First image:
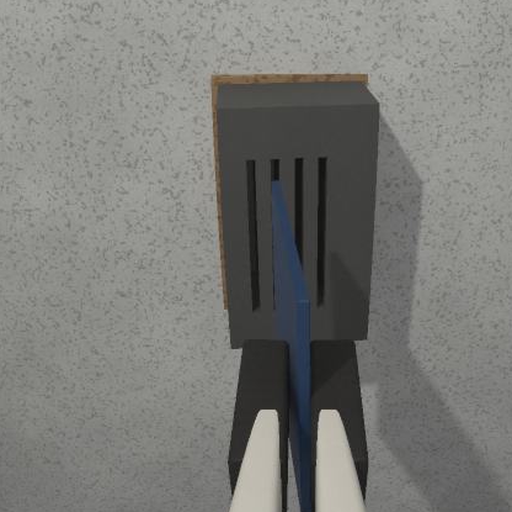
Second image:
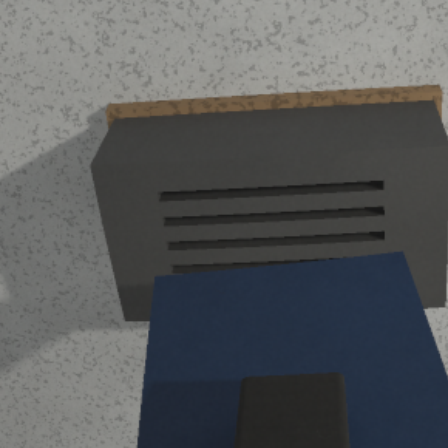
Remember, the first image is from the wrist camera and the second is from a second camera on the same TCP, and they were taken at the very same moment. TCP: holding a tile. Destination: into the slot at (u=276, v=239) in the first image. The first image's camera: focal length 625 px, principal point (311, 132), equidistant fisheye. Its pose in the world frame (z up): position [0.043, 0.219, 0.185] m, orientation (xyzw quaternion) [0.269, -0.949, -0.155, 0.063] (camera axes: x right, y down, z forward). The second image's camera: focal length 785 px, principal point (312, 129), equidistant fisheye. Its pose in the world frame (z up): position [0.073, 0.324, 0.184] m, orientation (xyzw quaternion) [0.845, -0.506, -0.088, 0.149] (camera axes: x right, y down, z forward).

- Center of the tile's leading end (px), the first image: (277, 272)
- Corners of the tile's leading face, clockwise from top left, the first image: (271, 181), (279, 181), (283, 352), (276, 353)
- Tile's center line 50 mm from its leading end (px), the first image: (299, 392)
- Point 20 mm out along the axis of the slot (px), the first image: (282, 277)
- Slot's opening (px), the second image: (272, 217)
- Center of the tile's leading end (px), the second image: (279, 268)
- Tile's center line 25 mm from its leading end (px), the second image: (289, 351)
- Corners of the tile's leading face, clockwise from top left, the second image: (155, 275), (402, 250), (402, 258), (157, 283)
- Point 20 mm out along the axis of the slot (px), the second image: (268, 269)
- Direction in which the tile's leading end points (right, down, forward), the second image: [-0.10, -0.42, 0.90]
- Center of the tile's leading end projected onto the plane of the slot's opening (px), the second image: (282, 211)
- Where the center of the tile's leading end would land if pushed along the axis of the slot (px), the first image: (271, 232)

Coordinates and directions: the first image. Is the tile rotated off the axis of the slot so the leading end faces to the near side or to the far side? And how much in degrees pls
Far side, 5 degrees

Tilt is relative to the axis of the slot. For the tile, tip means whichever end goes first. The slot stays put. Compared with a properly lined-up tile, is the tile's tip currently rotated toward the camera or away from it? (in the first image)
The tip is rotated 5° away from the camera.

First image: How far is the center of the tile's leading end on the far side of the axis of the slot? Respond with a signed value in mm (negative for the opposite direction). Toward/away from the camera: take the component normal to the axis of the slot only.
-2

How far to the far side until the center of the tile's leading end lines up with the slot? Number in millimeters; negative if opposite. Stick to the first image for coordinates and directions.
2
